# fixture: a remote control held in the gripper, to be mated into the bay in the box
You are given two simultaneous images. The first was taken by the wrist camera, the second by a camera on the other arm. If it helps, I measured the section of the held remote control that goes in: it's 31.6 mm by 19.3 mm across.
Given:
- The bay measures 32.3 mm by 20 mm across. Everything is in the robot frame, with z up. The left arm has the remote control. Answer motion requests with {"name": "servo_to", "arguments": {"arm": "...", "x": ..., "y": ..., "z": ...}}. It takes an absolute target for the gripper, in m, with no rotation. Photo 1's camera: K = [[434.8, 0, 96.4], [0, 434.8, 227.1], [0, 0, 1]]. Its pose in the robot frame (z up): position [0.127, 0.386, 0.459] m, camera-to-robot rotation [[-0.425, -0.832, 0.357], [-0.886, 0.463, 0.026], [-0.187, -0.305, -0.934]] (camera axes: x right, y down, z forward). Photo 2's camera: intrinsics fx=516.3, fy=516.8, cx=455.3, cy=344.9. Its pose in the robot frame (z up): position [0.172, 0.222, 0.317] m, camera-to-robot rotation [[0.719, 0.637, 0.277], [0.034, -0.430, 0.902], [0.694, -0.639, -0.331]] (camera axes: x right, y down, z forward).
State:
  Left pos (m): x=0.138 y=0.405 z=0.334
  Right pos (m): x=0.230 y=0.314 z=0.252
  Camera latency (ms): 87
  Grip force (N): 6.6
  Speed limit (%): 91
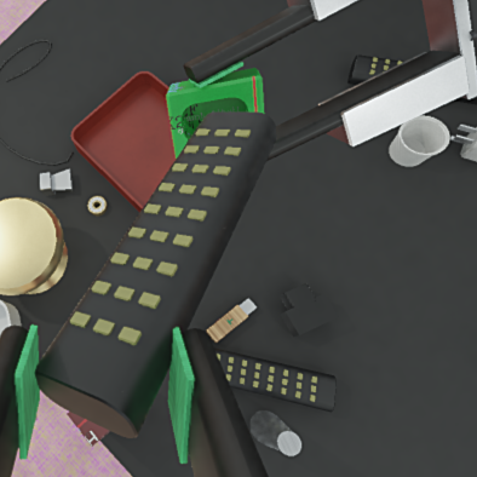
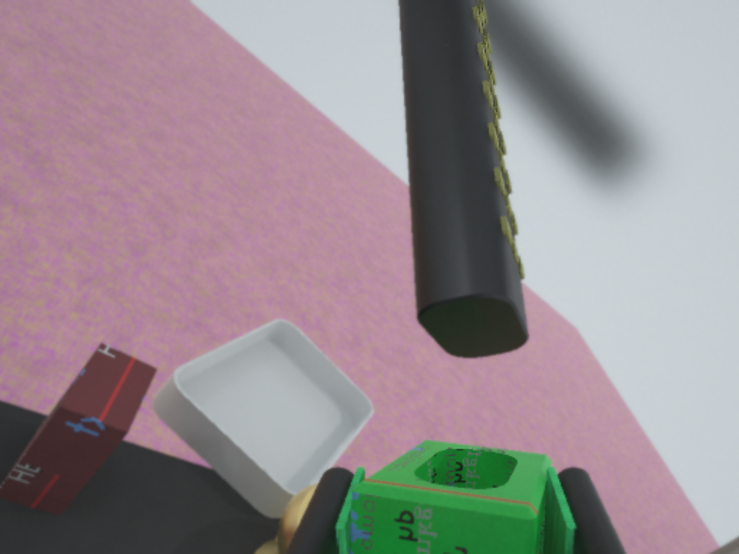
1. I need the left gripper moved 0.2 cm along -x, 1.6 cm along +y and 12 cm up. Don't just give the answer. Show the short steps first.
Now at x=0.138 y=0.405 z=0.334
Move by x=-0.002 y=0.016 z=0.120
x: 0.138 - 0.002 = 0.136
y: 0.405 + 0.016 = 0.421
z: 0.334 + 0.120 = 0.454
=> {"name": "servo_to", "arguments": {"arm": "left", "x": 0.136, "y": 0.421, "z": 0.454}}
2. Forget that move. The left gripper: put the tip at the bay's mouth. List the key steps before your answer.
Now at x=0.138 y=0.405 z=0.334
Move by x=0.021 y=-0.003 z=-0.024
x: 0.138 + 0.021 = 0.159
y: 0.405 - 0.003 = 0.402
z: 0.334 - 0.024 = 0.310
=> {"name": "servo_to", "arguments": {"arm": "left", "x": 0.159, "y": 0.402, "z": 0.310}}
